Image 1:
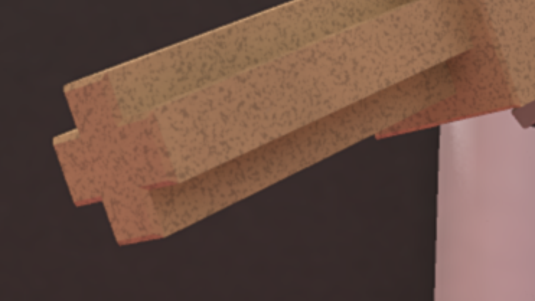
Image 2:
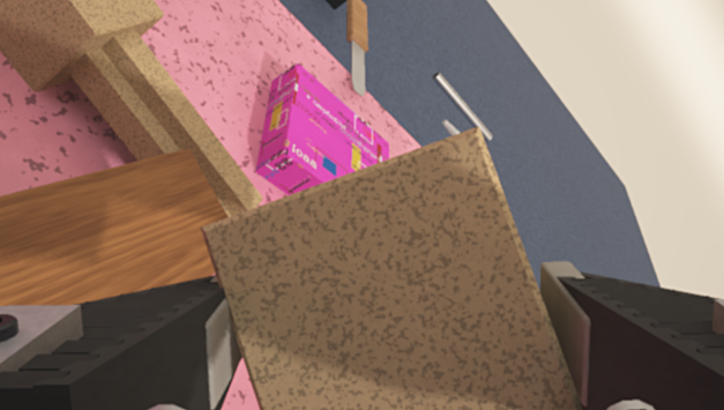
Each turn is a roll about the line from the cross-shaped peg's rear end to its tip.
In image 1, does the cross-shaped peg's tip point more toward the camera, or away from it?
Toward
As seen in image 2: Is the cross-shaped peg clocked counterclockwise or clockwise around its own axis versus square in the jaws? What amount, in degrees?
Counterclockwise, 19°
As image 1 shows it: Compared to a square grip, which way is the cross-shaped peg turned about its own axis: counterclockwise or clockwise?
Clockwise
